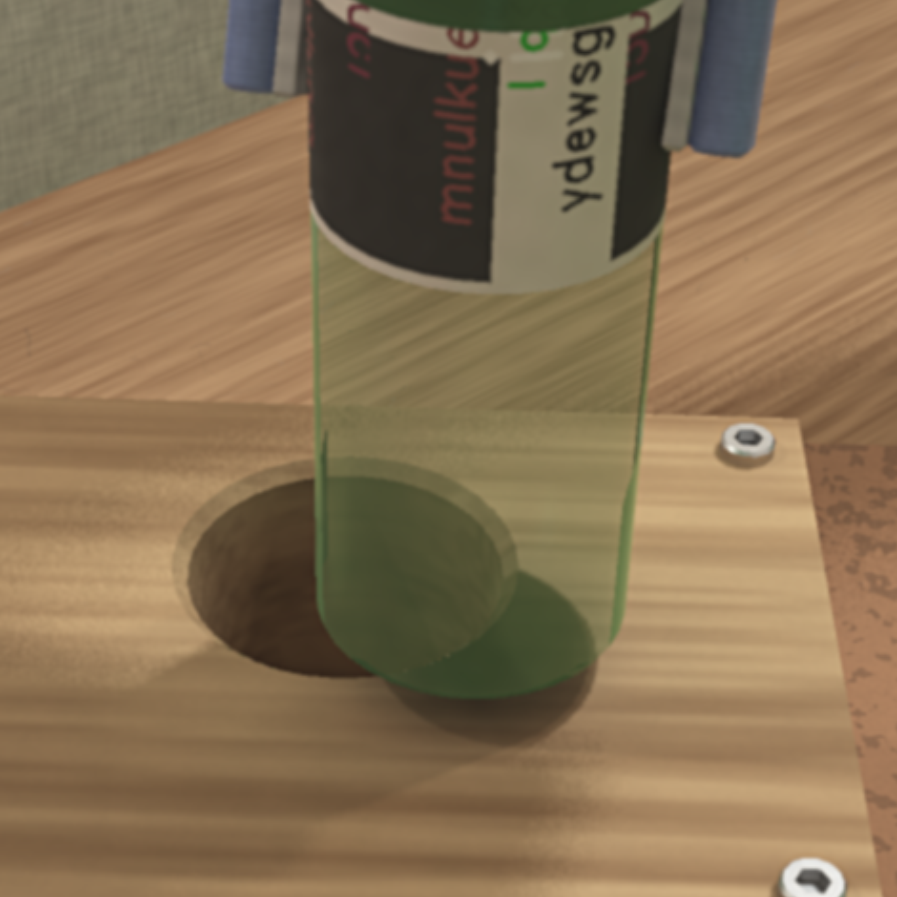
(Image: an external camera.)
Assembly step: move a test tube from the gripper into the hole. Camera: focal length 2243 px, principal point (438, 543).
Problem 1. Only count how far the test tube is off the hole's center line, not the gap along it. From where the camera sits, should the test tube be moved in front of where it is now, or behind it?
behind
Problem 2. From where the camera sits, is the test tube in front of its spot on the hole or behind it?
in front
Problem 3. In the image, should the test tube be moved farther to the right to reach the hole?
No
